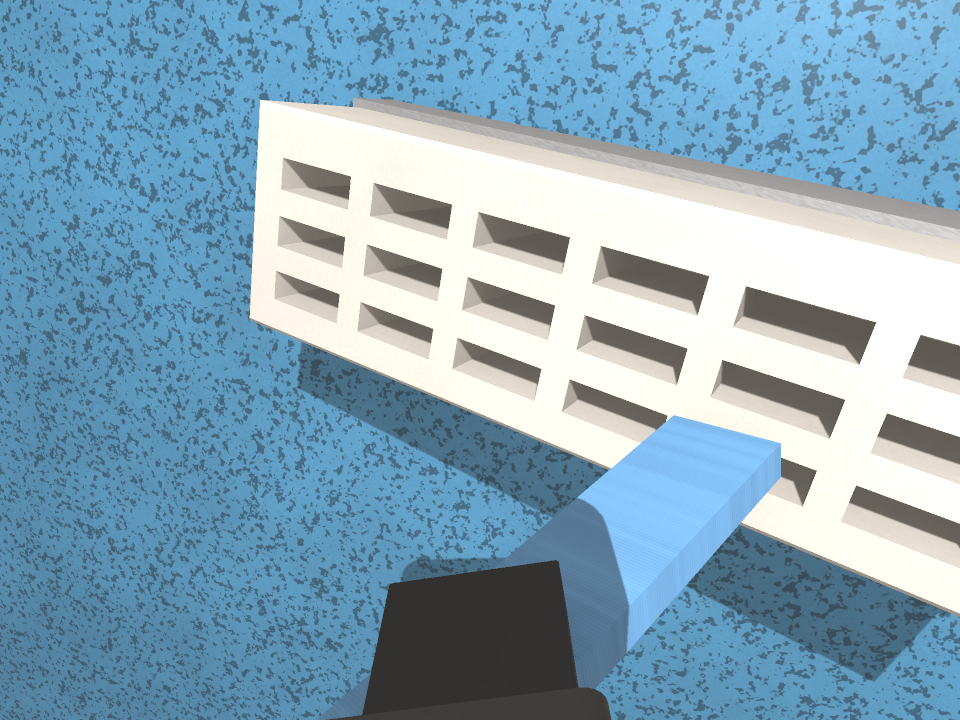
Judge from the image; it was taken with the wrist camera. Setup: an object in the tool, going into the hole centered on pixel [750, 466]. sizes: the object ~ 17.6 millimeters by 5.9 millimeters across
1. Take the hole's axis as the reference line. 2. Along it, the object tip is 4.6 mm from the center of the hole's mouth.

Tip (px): (725, 443)
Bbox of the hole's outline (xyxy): [689, 427, 817, 506]
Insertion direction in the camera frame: [0.50, -0.25, 0.83]
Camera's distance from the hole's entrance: 12.3 cm
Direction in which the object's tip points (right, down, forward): [0.70, -0.41, 0.59]
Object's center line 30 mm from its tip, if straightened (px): (673, 529)
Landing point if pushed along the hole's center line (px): (731, 434)
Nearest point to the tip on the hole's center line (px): (745, 477)

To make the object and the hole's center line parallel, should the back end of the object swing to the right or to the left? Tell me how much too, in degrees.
Right, 10°

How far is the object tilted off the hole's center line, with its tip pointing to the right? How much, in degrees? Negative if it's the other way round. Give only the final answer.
10

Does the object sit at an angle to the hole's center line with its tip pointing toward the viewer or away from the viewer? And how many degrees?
Toward, 18°

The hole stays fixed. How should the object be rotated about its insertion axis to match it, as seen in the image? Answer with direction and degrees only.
clockwise 14 degrees

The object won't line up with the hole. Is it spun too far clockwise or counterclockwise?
It's spun 14° too far counterclockwise.

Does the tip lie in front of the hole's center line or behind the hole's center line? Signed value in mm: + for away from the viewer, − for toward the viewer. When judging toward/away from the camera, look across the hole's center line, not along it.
-3.5

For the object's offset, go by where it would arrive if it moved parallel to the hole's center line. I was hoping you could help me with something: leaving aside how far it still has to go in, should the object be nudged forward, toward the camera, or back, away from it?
back
